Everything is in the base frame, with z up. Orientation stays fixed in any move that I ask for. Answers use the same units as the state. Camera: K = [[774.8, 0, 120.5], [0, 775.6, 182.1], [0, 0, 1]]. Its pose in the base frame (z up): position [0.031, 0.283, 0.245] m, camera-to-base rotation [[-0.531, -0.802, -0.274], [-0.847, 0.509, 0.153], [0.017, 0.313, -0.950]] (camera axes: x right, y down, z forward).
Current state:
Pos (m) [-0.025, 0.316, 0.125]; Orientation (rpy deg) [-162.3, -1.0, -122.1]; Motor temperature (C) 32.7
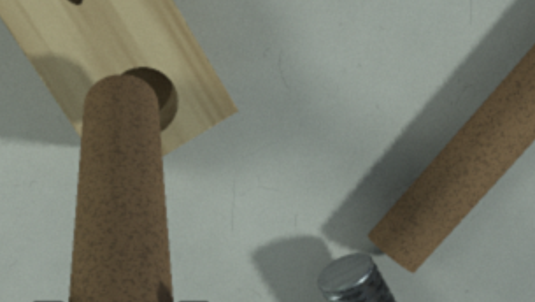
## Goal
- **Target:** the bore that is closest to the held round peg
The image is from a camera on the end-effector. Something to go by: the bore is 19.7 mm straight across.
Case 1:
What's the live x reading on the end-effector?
-0.025 m
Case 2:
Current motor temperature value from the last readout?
32.7 C
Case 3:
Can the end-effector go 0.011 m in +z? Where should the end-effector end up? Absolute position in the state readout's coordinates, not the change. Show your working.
Now at [-0.025, 0.316, 0.125]
Move by [0.000, 0.000, 0.011]
x: -0.025 + 0.000 = -0.025
y: 0.316 + 0.000 = 0.316
z: 0.125 + 0.011 = 0.136
So: [-0.025, 0.316, 0.136]
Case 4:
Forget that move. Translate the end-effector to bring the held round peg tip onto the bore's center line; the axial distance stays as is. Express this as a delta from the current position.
[-0.005, -0.004, 0.000]
